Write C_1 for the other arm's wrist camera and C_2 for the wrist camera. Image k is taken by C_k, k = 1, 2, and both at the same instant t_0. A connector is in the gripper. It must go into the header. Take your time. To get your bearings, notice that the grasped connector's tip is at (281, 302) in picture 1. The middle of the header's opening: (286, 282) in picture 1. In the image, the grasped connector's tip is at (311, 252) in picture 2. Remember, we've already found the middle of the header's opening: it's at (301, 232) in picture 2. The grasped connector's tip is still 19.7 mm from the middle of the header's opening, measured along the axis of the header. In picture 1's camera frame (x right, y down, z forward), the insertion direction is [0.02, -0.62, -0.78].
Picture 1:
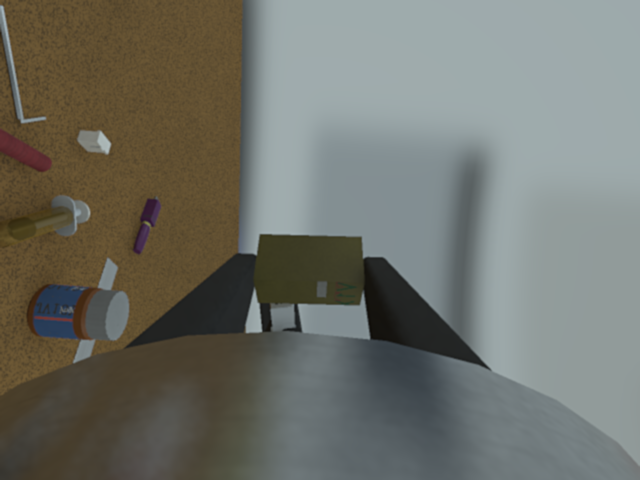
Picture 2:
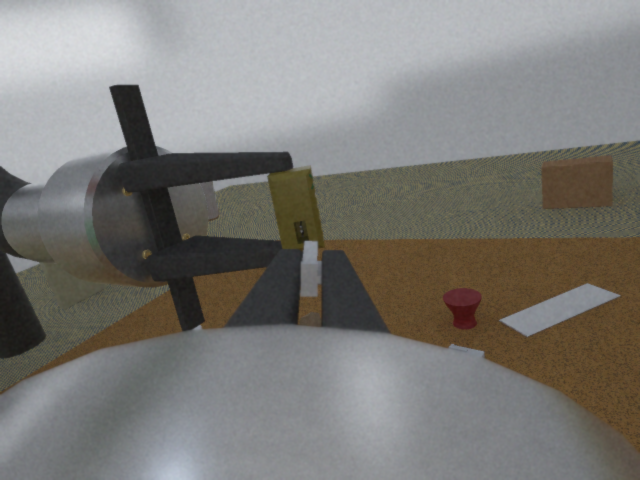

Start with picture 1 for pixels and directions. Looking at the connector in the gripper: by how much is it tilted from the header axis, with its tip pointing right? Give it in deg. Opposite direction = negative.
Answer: 1
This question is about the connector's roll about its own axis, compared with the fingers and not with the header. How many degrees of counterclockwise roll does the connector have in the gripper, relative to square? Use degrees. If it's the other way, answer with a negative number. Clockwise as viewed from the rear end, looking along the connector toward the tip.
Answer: 0
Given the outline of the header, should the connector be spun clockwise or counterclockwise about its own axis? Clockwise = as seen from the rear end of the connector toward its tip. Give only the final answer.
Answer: counterclockwise
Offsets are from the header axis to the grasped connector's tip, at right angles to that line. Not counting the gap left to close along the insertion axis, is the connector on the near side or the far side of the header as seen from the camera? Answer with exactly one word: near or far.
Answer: far
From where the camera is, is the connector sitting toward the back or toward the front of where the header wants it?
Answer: back
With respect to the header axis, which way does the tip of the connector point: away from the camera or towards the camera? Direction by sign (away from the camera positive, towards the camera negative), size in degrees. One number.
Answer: 1
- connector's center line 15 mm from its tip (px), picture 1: (283, 321)
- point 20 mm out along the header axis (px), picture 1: (288, 311)
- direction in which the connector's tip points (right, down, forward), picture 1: [0.03, -0.63, -0.77]
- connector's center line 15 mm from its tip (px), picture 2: (310, 267)
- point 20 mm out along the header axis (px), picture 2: (299, 246)
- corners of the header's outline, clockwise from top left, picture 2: (293, 222), (305, 220), (309, 242), (297, 244)
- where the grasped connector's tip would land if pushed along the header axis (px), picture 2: (311, 237)
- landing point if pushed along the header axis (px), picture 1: (278, 274)
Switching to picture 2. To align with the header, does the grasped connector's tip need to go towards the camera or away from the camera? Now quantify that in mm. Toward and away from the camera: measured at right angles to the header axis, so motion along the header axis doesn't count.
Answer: 2.1 mm towards
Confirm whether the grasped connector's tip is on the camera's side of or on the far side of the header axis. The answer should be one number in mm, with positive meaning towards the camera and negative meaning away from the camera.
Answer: -2.1
